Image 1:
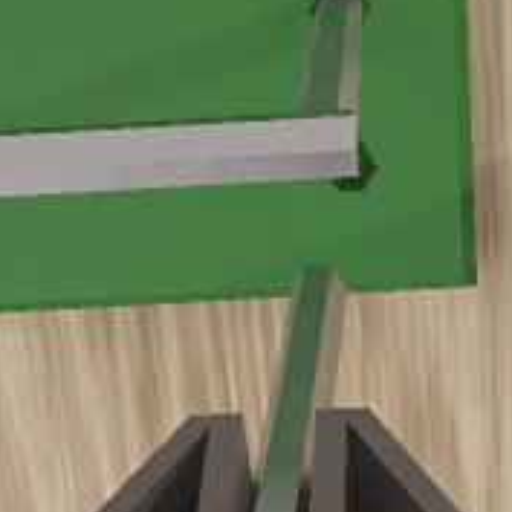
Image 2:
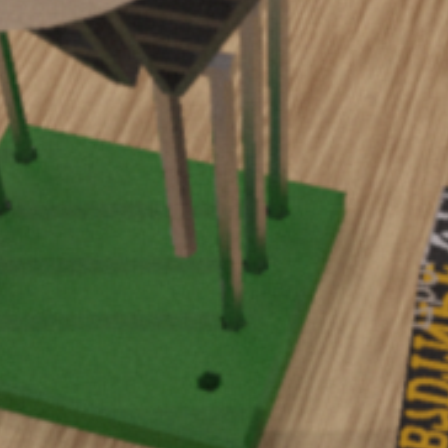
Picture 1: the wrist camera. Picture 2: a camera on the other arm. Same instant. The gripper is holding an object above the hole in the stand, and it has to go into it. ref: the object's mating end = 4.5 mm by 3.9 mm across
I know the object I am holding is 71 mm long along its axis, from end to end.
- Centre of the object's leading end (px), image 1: x=320, y=288
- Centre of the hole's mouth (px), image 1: x=349, y=168
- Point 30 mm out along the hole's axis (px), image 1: x=345, y=245
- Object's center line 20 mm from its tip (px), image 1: x=307, y=366
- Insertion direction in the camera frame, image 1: [0.00, -0.41, 0.91]
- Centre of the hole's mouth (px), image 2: x=209, y=380
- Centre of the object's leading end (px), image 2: x=185, y=249
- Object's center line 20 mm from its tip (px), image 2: x=174, y=162
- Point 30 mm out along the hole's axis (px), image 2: x=201, y=279
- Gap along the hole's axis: 38.4 mm
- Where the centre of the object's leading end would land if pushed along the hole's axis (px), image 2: x=197, y=383
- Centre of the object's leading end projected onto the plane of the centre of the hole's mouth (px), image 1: x=330, y=182

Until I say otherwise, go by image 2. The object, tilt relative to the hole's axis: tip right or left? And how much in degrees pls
1 degree right

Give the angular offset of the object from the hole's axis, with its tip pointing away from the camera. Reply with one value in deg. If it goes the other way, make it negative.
0

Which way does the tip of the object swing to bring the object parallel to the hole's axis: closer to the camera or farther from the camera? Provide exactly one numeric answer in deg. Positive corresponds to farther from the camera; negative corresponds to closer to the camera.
0

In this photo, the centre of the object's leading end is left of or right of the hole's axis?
Left

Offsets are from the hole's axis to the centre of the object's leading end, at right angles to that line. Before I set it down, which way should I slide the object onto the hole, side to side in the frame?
Right

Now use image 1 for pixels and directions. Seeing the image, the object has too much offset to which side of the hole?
The left

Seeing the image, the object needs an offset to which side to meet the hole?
The right
